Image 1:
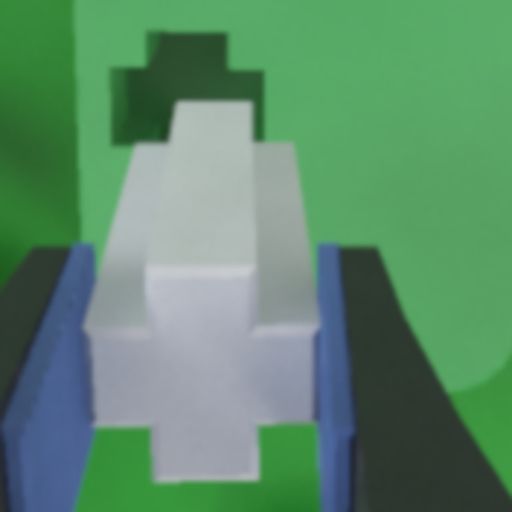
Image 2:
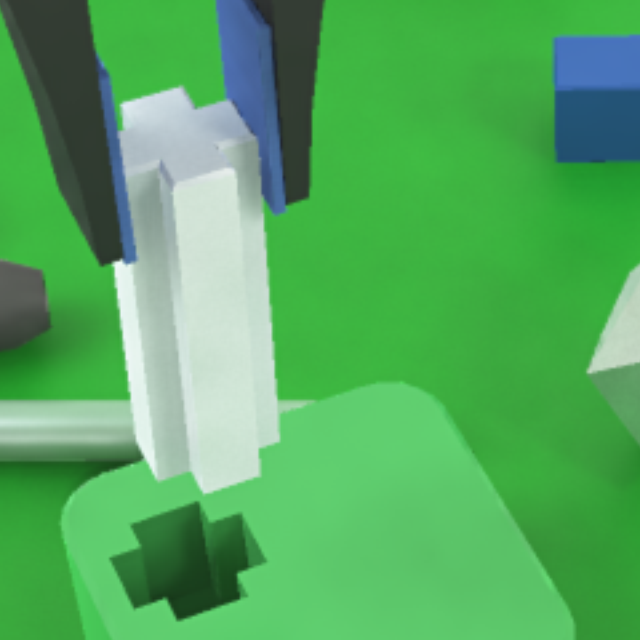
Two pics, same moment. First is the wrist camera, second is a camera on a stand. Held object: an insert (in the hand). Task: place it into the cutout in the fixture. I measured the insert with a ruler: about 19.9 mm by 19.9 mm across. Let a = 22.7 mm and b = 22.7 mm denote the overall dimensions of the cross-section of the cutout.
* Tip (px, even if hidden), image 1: (215, 176)
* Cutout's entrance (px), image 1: (187, 108)
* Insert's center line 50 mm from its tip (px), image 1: (206, 325)
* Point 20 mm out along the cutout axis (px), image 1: (176, 141)
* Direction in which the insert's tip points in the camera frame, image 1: [-0.03, -0.32, 0.95]
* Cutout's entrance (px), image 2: (188, 560)
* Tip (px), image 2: (208, 444)
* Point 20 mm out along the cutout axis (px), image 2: (174, 476)
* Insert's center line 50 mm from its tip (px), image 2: (183, 200)
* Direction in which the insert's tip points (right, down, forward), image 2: [-0.02, 0.65, 0.76]
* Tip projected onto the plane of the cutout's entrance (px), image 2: (226, 560)
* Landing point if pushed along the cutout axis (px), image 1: (224, 127)
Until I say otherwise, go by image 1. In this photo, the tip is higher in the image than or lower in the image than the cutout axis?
Lower
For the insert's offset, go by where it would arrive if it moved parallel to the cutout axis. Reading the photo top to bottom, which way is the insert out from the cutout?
Toward the bottom
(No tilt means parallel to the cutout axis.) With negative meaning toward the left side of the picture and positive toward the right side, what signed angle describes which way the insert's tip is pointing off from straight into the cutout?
-2°
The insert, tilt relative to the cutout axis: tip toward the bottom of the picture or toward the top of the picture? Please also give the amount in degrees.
Up, 1°
